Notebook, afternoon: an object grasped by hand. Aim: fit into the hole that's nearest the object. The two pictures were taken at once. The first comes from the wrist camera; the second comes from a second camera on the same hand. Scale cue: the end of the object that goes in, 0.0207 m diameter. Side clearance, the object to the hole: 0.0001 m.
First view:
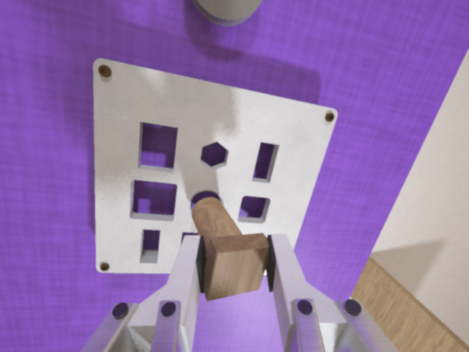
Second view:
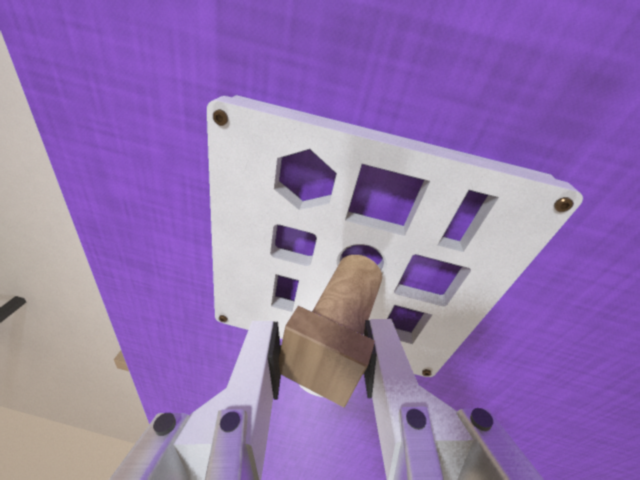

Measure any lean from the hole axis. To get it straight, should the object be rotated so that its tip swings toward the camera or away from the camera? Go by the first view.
Away from the camera
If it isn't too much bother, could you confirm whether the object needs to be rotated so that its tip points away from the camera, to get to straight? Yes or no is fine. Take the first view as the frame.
Yes
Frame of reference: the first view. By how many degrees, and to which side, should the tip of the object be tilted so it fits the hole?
11.9° to the right
